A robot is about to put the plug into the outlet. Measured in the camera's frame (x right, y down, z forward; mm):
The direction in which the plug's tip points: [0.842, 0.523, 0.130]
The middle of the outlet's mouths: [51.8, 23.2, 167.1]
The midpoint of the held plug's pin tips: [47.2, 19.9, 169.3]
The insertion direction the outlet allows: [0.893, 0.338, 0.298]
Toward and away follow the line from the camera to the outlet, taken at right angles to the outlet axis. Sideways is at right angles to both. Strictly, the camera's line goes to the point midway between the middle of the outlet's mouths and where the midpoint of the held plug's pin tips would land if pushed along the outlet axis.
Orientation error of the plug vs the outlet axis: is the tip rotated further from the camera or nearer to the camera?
Nearer
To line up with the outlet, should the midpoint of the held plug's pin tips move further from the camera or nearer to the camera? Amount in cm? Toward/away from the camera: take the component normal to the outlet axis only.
Nearer, 0.37 cm
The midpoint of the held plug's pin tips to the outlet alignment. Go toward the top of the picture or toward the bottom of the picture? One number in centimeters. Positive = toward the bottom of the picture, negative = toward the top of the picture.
+0.16
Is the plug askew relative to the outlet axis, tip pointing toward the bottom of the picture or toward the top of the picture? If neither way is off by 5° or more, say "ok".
Down
